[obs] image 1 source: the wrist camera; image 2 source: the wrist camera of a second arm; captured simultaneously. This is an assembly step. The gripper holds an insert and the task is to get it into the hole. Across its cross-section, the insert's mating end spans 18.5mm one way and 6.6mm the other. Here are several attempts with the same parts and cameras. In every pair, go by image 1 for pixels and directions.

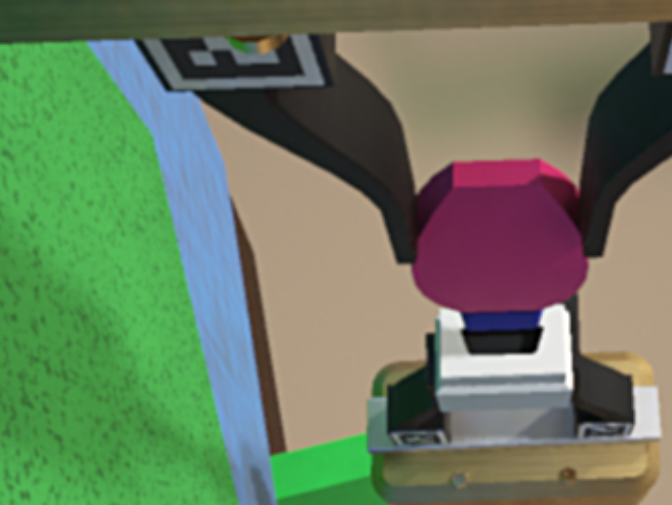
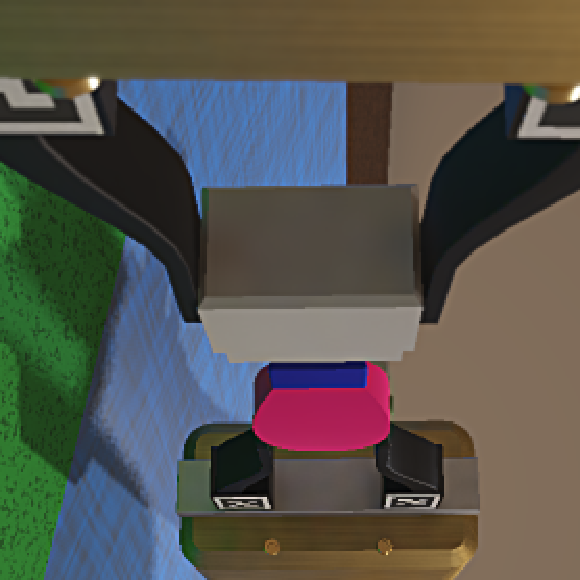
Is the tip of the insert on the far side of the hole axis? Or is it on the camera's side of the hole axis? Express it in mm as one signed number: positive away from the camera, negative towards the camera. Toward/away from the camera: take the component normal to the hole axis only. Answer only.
0.0
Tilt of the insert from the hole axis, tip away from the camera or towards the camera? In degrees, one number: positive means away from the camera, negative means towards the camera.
0
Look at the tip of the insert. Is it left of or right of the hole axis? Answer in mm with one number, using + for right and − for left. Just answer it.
0.0
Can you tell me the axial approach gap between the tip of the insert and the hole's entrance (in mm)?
15.2 mm

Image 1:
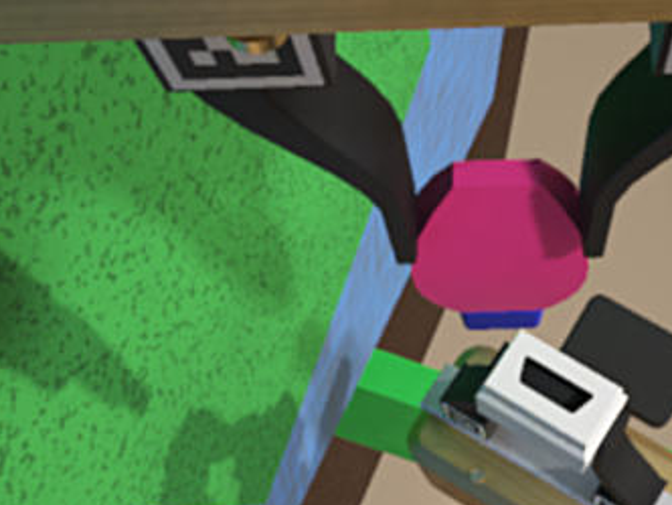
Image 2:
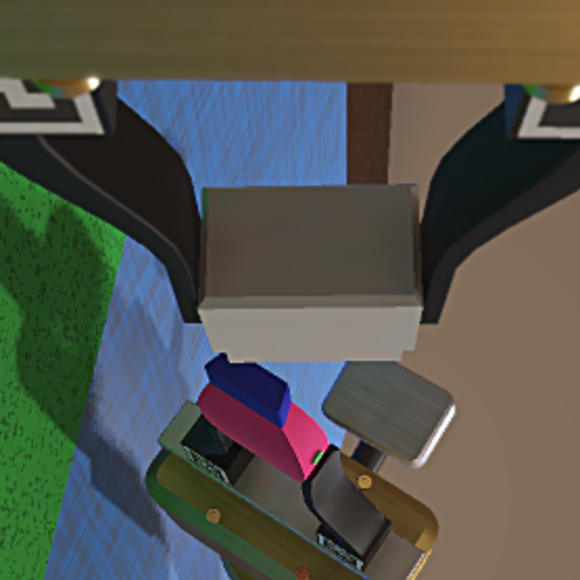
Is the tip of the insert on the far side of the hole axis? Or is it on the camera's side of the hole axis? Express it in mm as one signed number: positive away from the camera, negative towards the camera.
+6.5
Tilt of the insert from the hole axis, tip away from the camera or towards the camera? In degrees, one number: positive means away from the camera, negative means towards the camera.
0
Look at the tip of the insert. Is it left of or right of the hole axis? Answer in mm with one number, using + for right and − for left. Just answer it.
-12.0
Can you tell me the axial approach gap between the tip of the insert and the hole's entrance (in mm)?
26.2 mm

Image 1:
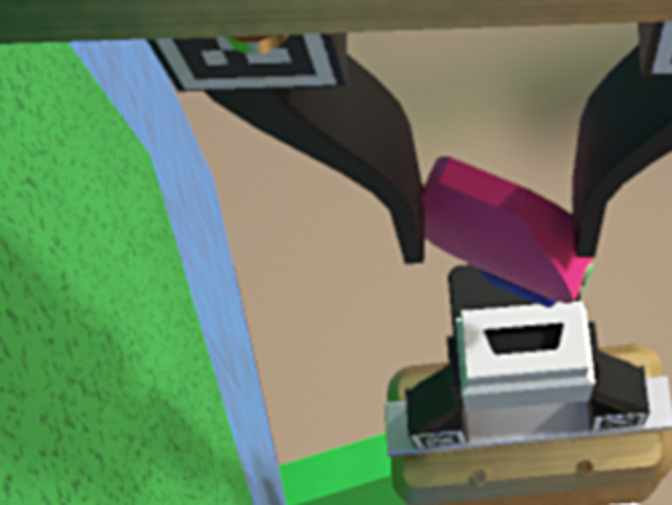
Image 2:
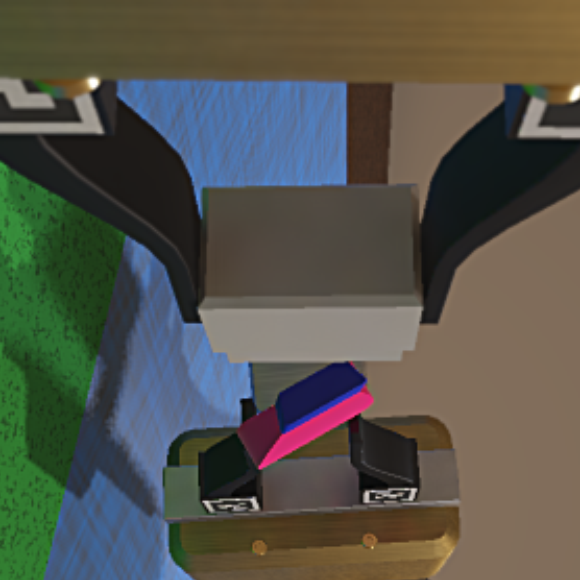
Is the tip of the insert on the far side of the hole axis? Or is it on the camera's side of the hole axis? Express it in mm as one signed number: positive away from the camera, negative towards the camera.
+4.5
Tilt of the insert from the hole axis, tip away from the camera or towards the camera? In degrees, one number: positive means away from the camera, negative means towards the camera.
+10
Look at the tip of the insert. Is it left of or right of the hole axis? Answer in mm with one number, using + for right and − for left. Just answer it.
-0.5
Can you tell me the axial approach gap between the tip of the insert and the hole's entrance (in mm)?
21.5 mm

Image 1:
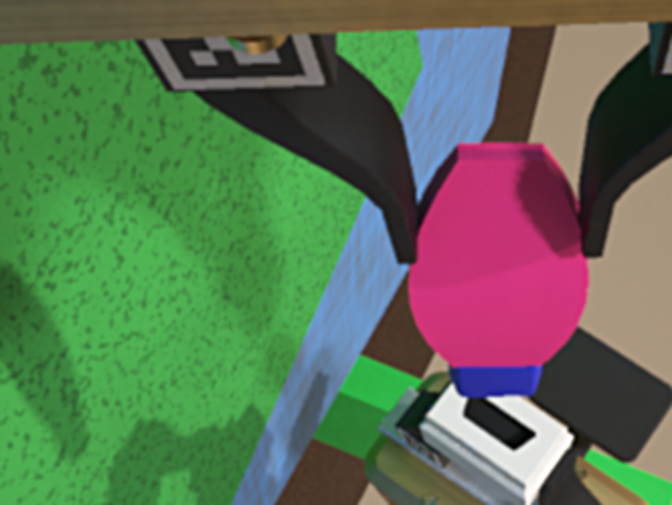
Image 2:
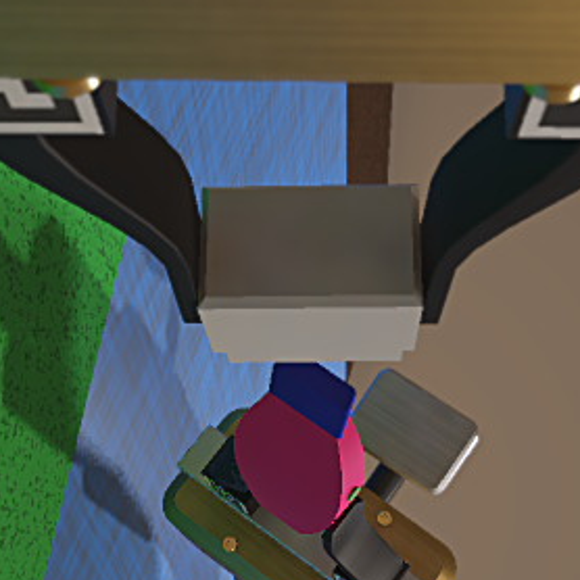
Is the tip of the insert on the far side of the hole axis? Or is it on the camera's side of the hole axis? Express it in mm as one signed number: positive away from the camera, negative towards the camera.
+0.1
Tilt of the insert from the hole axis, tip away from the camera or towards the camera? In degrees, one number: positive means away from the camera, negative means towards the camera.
-20
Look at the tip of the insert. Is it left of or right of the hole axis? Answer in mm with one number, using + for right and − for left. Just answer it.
0.0
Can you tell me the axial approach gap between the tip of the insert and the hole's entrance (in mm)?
27.3 mm

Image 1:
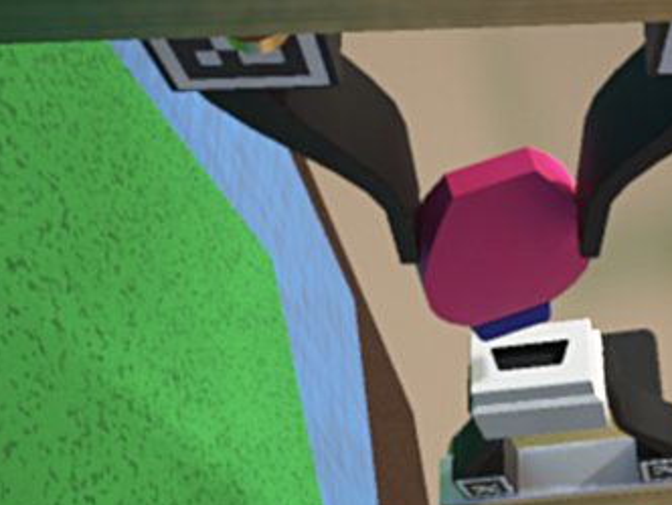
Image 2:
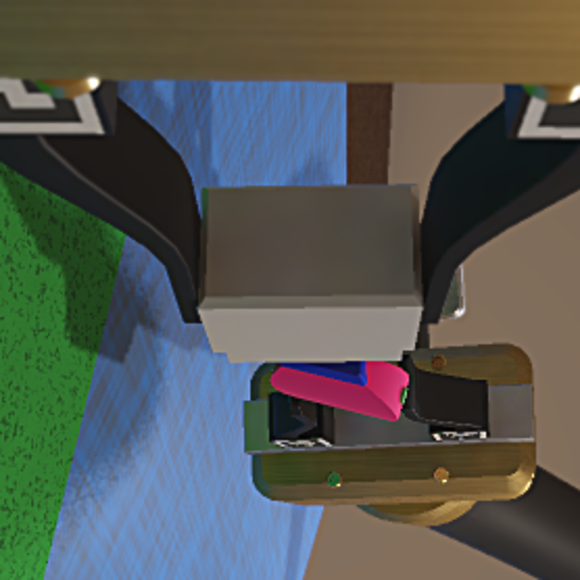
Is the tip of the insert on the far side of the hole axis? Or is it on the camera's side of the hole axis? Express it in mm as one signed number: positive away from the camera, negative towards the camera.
-3.8
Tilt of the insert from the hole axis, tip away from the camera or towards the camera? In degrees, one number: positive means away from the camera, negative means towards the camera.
+11
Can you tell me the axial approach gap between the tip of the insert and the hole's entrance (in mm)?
22.5 mm

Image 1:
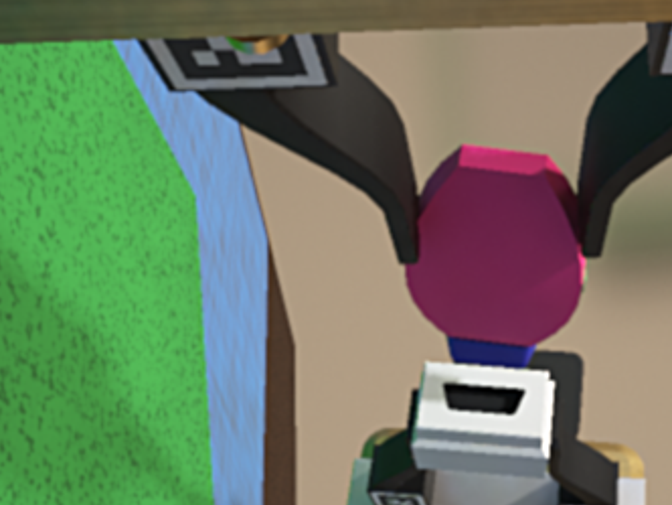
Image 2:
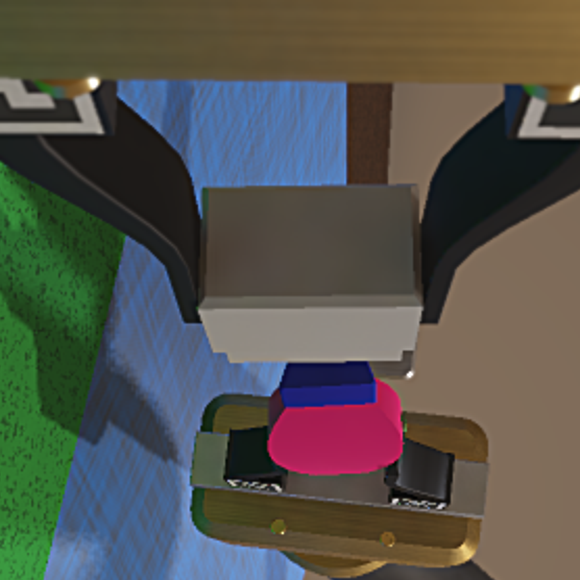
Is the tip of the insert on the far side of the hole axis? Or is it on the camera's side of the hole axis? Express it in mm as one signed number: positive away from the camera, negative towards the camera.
+1.4
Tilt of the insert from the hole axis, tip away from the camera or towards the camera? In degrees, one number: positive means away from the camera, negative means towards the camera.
-3
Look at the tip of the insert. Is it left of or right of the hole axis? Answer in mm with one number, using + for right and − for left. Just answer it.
+1.7
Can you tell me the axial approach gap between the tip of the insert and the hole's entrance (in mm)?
19.5 mm
